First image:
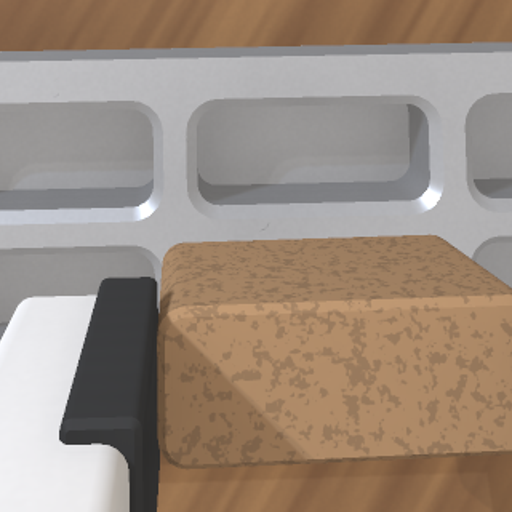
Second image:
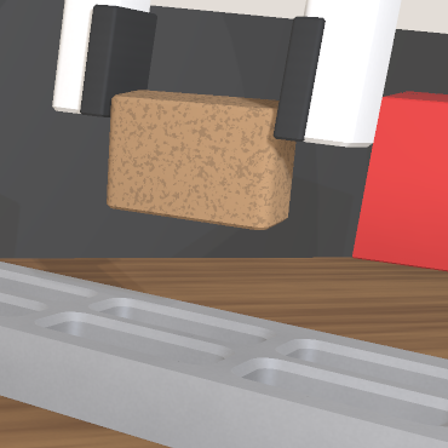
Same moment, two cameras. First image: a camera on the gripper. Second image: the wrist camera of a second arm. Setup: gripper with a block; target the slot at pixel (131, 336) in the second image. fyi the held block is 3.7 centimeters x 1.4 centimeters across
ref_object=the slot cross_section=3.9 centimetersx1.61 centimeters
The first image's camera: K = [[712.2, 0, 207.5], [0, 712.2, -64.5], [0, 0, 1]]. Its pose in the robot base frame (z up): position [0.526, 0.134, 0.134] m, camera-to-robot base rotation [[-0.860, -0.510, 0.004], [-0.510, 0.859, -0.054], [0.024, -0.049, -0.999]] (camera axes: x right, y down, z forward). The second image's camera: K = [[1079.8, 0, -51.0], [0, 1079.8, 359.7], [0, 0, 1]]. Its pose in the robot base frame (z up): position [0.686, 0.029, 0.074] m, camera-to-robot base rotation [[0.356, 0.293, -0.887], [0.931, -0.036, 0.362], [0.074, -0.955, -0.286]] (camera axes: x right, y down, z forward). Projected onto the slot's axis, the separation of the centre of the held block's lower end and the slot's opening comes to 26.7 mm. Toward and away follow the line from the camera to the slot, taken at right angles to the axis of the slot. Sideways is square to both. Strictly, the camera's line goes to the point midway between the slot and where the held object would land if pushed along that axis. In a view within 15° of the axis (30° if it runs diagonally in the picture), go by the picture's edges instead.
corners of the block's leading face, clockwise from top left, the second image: (106, 207), (134, 197), (286, 219), (262, 231)
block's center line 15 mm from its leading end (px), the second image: (199, 142)
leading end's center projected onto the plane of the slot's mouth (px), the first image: (281, 221)
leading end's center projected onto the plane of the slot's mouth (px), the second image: (177, 334)
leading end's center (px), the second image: (194, 213)
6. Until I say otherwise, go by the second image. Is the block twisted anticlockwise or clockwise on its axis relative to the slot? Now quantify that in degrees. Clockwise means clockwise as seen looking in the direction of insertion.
0.0°
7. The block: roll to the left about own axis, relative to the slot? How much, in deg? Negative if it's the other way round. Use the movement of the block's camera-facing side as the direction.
0.0
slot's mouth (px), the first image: (315, 156)
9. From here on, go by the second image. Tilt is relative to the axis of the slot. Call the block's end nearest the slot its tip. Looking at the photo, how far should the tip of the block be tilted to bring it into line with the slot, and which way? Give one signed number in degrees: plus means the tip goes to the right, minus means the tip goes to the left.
-3.6°
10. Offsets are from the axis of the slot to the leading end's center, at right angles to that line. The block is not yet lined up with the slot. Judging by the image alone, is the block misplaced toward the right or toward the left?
Toward the right
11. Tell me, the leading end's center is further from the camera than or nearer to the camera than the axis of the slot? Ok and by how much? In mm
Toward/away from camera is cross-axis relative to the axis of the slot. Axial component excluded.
6.9 mm further
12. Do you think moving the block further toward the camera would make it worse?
No
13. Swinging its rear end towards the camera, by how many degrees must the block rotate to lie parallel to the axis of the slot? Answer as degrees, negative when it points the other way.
-5.0
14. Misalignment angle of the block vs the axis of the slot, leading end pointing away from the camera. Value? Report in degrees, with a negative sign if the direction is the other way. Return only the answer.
5.0
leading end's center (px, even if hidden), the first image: (309, 295)
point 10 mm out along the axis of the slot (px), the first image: (327, 174)
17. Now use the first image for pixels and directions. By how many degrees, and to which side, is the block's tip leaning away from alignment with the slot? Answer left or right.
3.6 degrees, left
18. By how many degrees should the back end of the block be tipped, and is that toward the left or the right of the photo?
3.6°, toward the left.
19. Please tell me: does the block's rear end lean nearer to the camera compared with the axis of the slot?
yes
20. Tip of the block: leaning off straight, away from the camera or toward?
Away
